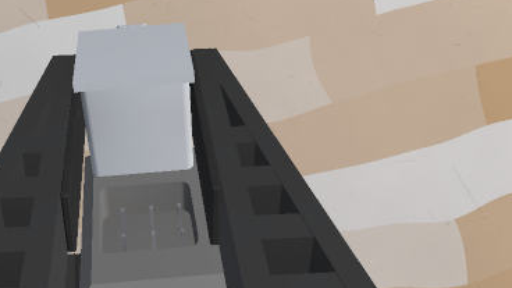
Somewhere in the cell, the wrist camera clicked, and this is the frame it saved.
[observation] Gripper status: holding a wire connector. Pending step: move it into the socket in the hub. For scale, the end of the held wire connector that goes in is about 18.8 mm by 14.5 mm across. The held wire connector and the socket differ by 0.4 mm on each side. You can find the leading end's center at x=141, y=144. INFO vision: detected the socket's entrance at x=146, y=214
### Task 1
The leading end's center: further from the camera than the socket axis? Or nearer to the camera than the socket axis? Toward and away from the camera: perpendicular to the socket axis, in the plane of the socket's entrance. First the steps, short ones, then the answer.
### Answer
Leading end at x=141, y=144, socket at x=146, y=214
Gap along the axis ≈ 17.5 mm
Pushed straight in, it lands at x=146, y=207
Its miss has a component of 7.8 px further from the camera
Scale that way ≈ 4.23 px/mm
Offset = 7.8 / 4.23 = 1.8 mm
So: further
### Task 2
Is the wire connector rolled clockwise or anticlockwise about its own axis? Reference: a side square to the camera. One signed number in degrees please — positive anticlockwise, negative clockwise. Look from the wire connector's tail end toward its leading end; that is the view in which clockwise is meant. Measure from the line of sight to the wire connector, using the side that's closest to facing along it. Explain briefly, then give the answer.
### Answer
Across its leading end, its midline runs from x=94, y=148 to x=189, y=140
Square to the camera, that would run from x=93, y=149 to x=189, y=138
So it's rolled about 2° clockwise
So: -2
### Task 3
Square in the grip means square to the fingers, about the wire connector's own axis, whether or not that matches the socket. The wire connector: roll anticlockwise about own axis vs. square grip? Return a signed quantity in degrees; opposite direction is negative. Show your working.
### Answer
Across its leading end, its midline runs from x=94, y=148 to x=189, y=140
Square in the fingers, that would run from x=94, y=148 to x=189, y=140
So it's rolled about 0°
So: 0
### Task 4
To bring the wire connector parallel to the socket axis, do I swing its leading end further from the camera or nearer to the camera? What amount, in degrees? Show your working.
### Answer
If it were straight, the wire connector would be seen about 45° from end-on
It's seen about 45° from end-on
Its tail end leans 45 - 45 = 0°
So: 0°
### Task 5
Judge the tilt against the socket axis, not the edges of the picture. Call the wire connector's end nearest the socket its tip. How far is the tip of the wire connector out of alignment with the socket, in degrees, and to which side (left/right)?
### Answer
2 degrees, right
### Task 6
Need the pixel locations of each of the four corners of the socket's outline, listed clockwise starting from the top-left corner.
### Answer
x=99, y=187, x=188, y=180, x=200, y=245, x=98, y=254
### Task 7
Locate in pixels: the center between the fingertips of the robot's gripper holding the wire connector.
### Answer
x=135, y=76
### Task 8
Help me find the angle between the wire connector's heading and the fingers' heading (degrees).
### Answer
90°
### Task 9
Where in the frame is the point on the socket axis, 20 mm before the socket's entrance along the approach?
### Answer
x=141, y=141
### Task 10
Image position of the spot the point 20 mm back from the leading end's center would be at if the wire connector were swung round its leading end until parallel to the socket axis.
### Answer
x=136, y=60
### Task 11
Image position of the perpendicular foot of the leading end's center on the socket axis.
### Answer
x=142, y=151
